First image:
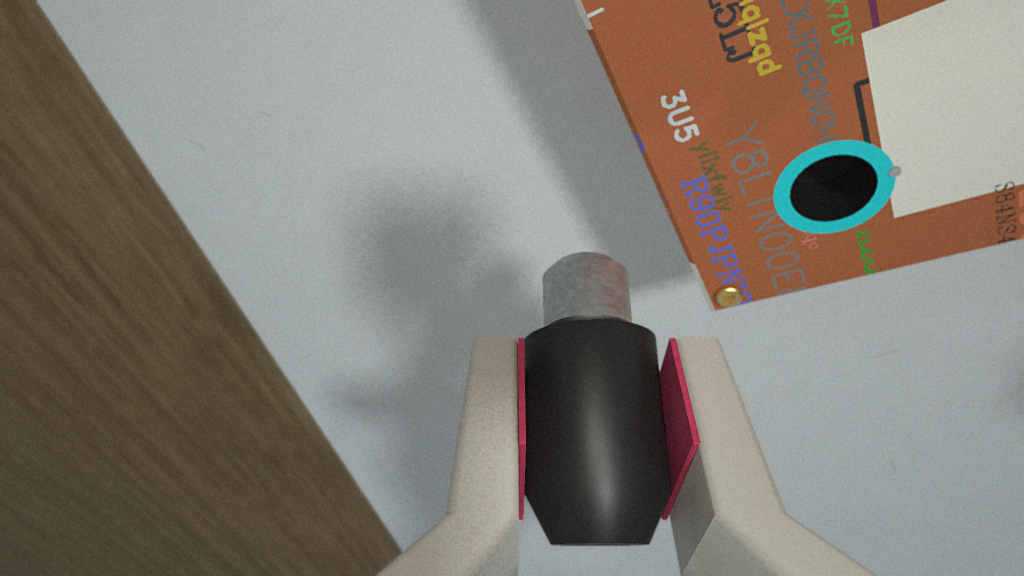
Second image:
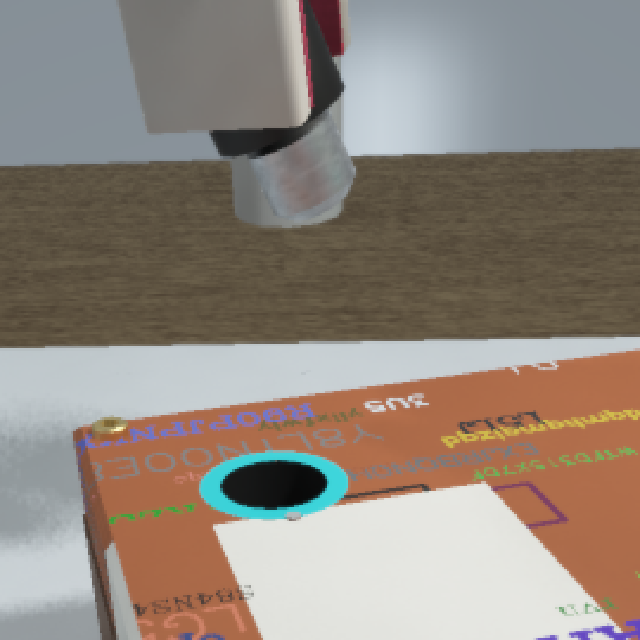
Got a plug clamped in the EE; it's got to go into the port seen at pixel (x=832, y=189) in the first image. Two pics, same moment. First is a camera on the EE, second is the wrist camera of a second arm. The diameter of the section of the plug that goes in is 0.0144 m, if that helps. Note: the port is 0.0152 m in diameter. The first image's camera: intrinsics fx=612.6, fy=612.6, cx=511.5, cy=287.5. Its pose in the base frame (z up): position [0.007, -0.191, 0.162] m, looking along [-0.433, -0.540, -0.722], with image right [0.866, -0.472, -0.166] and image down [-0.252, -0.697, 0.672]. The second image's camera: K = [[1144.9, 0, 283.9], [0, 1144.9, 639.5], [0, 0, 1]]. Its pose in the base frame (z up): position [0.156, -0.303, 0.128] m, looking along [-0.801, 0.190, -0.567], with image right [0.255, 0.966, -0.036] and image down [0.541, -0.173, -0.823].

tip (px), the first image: (584, 265)
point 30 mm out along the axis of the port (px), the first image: (873, 297)
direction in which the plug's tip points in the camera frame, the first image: [0.00, -0.91, 0.41]
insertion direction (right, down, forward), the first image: [0.17, -0.67, 0.72]
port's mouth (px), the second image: (274, 484)
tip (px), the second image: (320, 204)
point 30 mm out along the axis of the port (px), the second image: (264, 269)
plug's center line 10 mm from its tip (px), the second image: (292, 144)
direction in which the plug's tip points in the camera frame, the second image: [0.44, 0.70, 0.55]
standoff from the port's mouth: 27 mm
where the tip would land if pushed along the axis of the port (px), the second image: (323, 365)
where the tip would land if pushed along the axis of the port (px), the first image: (595, 180)

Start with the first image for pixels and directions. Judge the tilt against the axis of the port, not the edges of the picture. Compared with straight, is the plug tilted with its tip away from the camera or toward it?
It's tilted with its tip toward the camera.

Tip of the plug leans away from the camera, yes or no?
No

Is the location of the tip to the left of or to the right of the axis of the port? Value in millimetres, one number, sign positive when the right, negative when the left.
-44

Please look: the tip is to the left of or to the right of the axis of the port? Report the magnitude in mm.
44 mm left

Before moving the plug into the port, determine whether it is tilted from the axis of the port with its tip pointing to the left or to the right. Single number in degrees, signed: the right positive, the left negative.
-2

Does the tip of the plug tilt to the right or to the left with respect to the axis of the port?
left

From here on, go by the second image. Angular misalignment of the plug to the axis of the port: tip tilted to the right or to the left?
right

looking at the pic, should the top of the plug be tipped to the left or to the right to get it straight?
right

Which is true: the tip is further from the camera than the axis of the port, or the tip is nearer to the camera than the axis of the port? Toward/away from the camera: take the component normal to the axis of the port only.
further

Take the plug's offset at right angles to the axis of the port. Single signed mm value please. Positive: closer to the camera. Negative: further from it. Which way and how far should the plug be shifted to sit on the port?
44
